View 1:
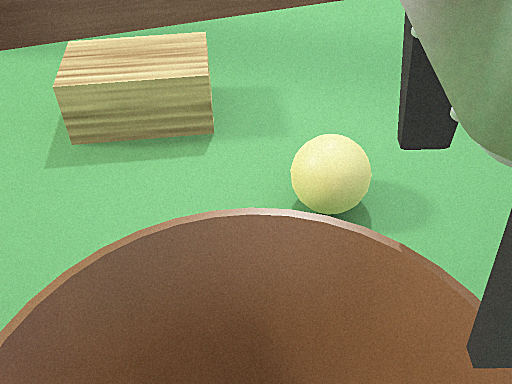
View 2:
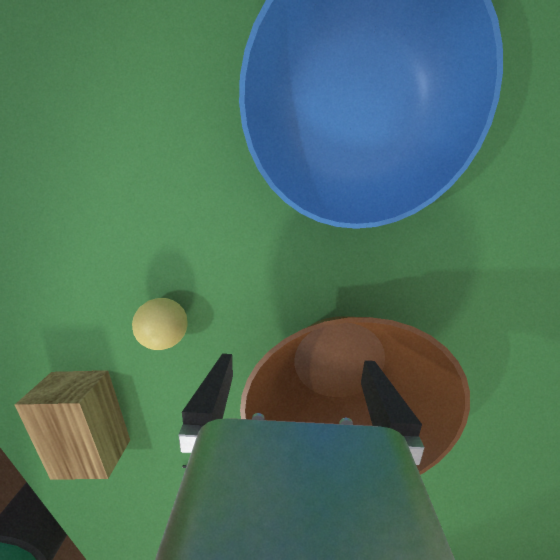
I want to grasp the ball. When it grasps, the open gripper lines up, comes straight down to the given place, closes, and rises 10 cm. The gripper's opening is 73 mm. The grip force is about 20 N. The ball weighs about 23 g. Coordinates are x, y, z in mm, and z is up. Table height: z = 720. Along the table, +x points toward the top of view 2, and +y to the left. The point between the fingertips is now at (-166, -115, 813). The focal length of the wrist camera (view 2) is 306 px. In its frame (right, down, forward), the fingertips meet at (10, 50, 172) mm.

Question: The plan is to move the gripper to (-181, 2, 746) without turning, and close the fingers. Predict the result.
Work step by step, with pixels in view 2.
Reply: Open fingertips: (102, 324) and (193, 328)
Their height above the table: 26 mm
Way in: clear.
The fingers overlap it by 16 mm from their tips.
Width at the pads: 39 mm
Once gripped, the pads press on it about 10° from head-on.
Weight: about 23 g
Center of mass: (160, 323), 1 mm horizontally from the middle of where it's gripped
The pads can hold that.
Answer: It's held firmly, and lifts cleanly.

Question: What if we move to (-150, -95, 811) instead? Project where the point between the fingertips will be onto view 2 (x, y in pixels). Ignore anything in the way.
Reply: (262, 341)

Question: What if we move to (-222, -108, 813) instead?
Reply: (285, 440)

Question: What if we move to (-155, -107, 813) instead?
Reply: (284, 350)

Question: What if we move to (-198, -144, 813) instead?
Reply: (345, 413)
